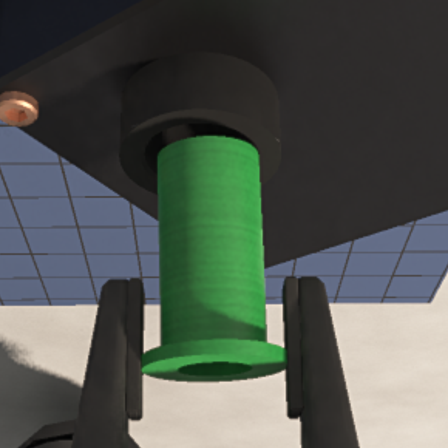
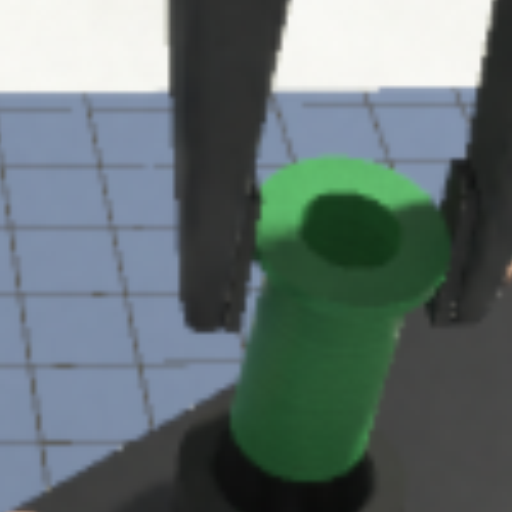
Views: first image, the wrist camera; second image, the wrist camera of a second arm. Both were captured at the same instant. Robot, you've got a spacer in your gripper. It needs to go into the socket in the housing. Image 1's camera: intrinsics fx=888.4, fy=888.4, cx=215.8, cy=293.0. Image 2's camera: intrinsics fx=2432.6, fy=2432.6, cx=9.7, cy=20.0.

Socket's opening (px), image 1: (200, 159)
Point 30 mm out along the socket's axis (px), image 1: (201, 334)
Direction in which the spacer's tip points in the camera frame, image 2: [-0.09, 0.73, 0.68]

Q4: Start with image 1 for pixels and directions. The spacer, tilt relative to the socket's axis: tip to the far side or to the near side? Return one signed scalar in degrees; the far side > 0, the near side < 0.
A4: -10
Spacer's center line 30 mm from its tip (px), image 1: (214, 351)
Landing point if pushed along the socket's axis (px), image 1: (207, 143)
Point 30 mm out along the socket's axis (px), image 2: (324, 258)
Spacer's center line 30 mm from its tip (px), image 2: (346, 246)

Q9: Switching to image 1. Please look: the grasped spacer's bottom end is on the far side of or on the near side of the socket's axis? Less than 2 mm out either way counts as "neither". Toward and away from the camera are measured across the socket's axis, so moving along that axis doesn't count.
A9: Near side

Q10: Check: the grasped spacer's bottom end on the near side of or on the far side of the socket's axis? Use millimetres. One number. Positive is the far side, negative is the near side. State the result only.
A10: -4.3
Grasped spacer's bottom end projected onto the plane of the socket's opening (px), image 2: (295, 443)

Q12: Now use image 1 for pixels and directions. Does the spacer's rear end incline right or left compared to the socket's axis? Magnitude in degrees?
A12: Right, 1 degree
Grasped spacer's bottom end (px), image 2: (298, 425)
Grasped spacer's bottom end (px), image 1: (208, 158)
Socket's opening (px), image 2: (292, 470)

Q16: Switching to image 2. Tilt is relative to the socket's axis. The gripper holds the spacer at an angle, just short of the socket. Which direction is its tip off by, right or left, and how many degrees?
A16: Left, 4 degrees

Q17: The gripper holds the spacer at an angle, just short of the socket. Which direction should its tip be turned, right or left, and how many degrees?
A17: Right, 4 degrees
